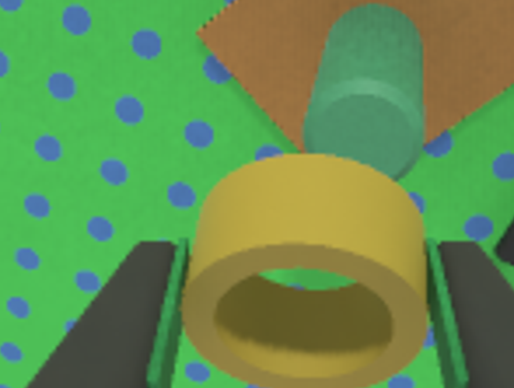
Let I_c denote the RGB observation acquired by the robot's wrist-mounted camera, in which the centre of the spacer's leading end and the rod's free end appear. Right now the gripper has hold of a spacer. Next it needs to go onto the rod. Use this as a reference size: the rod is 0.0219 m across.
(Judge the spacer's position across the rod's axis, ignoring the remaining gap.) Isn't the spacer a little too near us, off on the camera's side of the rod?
Yes
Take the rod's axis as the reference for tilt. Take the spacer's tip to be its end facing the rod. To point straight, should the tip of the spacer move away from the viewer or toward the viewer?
away
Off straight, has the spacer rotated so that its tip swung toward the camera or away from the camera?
Toward the camera
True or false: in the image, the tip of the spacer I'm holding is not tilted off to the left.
False
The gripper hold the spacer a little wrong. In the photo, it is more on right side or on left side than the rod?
Left side
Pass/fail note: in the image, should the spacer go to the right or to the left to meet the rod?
To the right
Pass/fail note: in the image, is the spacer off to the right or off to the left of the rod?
Off to the left
